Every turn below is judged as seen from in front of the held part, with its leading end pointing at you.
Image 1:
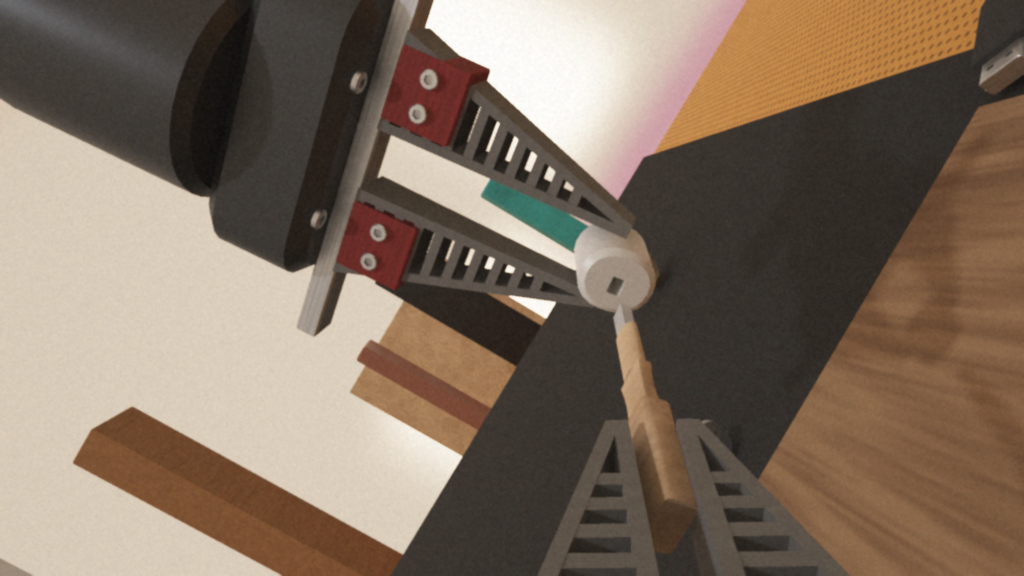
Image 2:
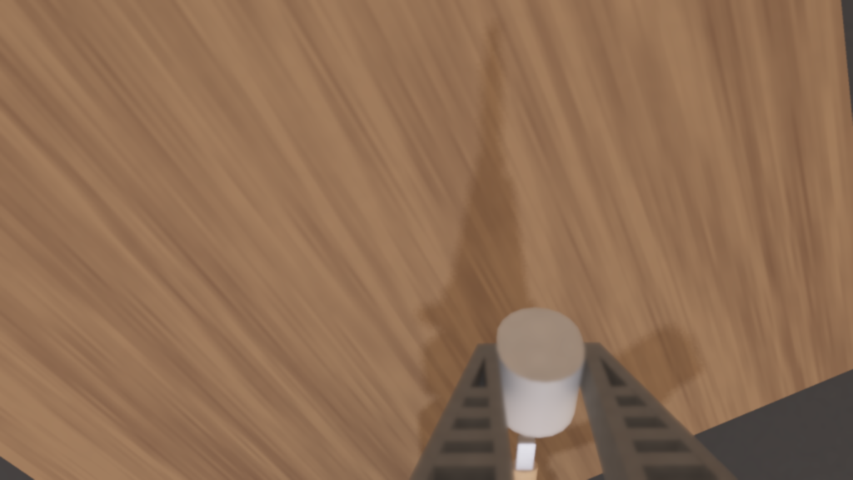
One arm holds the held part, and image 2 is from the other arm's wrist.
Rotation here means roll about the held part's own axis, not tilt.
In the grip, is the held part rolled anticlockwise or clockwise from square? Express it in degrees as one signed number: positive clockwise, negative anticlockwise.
-23
